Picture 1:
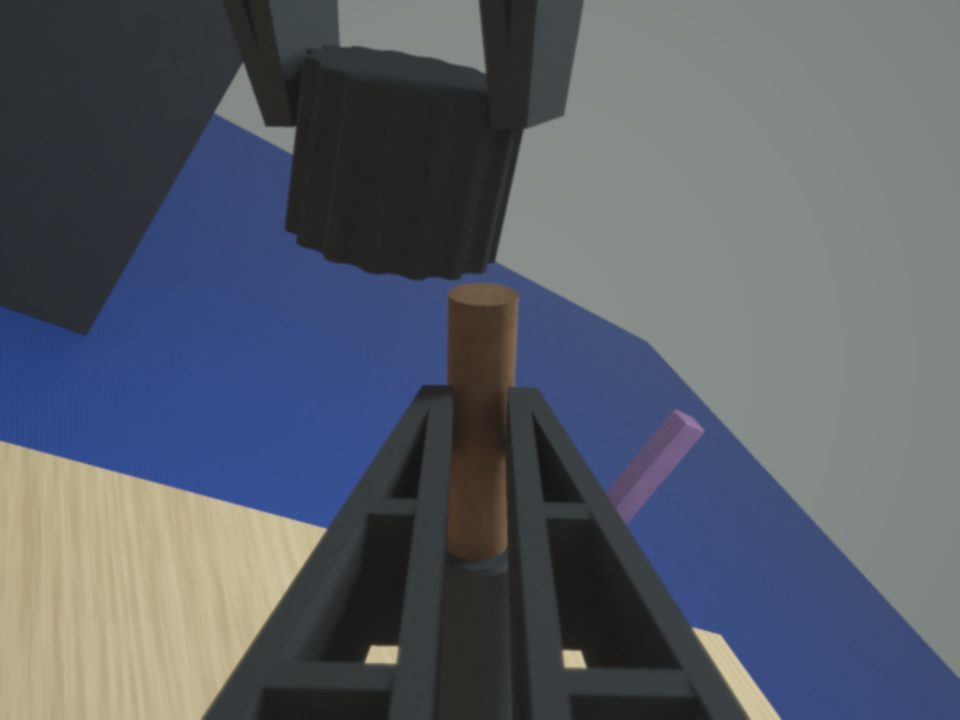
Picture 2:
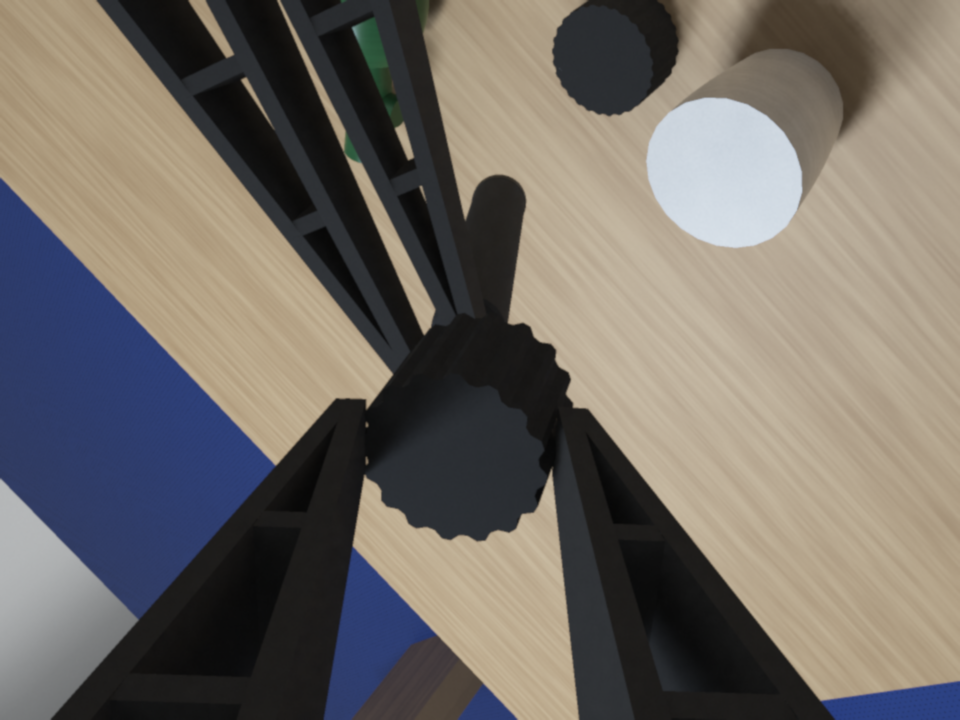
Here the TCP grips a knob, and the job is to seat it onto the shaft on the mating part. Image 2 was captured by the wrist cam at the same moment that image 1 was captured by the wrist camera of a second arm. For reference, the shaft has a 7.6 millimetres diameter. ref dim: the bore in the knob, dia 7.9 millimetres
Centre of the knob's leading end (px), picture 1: (391, 238)
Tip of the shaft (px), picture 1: (483, 294)
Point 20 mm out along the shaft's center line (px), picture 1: (489, 104)
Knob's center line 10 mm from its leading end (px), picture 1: (408, 139)
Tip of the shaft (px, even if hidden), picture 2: (446, 425)
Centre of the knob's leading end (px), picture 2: (488, 391)
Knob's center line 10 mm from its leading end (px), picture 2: (466, 431)
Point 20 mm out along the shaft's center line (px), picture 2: (425, 509)
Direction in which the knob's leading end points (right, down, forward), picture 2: [0.25, -0.43, 0.87]
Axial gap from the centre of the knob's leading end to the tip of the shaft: 7.5 mm
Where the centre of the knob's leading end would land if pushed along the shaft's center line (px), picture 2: (492, 365)
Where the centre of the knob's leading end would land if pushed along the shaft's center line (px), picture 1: (392, 309)
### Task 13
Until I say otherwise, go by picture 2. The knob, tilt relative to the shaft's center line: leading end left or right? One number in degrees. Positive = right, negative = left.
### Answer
10
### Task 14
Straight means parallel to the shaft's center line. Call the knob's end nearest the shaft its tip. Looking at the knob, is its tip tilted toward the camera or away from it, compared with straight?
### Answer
toward
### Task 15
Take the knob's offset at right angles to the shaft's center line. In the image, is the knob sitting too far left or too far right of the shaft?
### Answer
Right
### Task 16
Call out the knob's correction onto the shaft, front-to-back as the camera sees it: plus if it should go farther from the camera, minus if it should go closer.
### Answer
+10.1 mm
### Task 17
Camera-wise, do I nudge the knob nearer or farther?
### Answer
farther
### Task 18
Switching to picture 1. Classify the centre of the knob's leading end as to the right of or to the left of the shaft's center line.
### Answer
Left
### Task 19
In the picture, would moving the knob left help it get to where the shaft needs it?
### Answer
No
